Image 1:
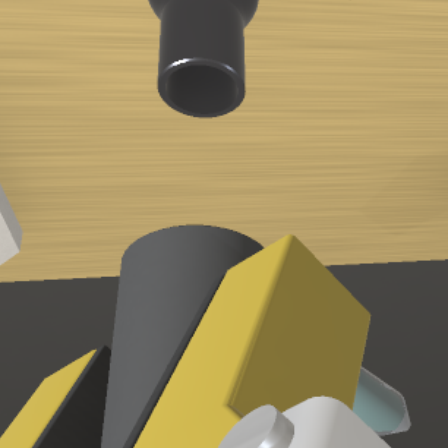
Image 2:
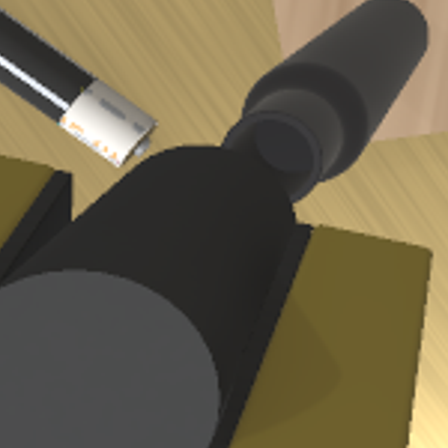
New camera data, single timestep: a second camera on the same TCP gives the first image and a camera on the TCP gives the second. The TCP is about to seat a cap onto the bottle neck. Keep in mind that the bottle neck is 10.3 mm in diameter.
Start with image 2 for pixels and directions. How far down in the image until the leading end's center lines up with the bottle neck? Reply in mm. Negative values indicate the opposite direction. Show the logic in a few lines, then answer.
Leading end at (202, 234), bottle neck at (271, 160)
Gap along the axis ≈ 26.9 mm
Pushed straight on, it lands at (271, 160)
Its miss has a component of 0.3 px down in the image
Scale that way ≈ 9.56 px/mm
Offset = 0.3 / 9.56 = 0.0 mm
So: 0.0

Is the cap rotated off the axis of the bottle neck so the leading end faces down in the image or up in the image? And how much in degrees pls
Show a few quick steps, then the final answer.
Leading end at (202, 234)
30 mm back along its center line: (88, 385)
If it were straight, that would be at (65, 381)
The difference has a component of 5.7 px down in the image
At about 16.43 px/mm, that's 5.7 / 16.43 = 0.3 mm
Its rear end leans asin(0.3 / 30) = 1° that way, so its leading end points up in the image
So: 1° up

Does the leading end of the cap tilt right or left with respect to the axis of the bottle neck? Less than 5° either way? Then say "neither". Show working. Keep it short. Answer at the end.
Leading end at (202, 234)
30 mm back along its center line: (88, 385)
If it were straight, that would be at (65, 381)
The difference has a component of 22.6 px right
At about 18.18 px/mm, that's 22.6 / 18.18 = 1.2 mm
Its rear end leans asin(1.2 / 30) = 2° that way, so its leading end points left
So: neither

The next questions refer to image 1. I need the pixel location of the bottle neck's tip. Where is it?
(202, 90)

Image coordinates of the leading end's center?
(199, 264)

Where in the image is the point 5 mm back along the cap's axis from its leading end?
(197, 304)

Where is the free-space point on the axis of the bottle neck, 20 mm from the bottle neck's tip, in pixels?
(200, 214)

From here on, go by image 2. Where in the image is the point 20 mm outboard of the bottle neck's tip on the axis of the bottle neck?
(222, 211)

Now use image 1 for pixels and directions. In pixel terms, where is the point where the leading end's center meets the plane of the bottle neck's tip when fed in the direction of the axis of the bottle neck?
(201, 90)
